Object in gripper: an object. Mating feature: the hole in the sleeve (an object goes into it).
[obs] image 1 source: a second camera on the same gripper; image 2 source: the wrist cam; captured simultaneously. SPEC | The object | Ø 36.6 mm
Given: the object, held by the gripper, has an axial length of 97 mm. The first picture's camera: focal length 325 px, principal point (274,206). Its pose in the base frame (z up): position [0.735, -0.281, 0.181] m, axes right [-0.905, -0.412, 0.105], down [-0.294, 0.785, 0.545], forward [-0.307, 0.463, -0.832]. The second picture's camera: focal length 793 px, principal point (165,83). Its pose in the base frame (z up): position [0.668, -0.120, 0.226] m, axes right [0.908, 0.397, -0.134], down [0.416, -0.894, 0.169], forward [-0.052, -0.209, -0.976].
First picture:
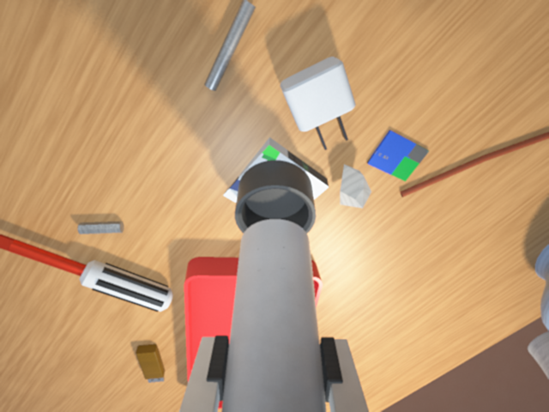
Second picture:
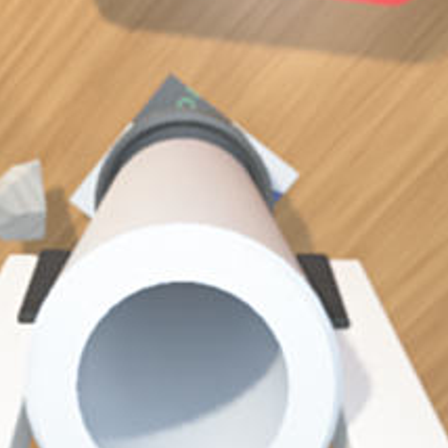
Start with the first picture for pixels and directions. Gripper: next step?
It's lined up and straight, so slide it straight in.
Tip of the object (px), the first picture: (275,244)
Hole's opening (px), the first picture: (275,217)
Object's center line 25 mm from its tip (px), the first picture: (274,283)
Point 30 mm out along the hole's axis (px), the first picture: (275,258)
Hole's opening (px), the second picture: (183,202)
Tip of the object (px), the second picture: (183,215)
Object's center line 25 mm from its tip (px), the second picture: (183,240)
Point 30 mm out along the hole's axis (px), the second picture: (183,226)
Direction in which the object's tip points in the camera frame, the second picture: [0.02, -0.03, 1.00]
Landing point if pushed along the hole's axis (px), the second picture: (183,200)
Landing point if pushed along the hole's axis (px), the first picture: (275,218)
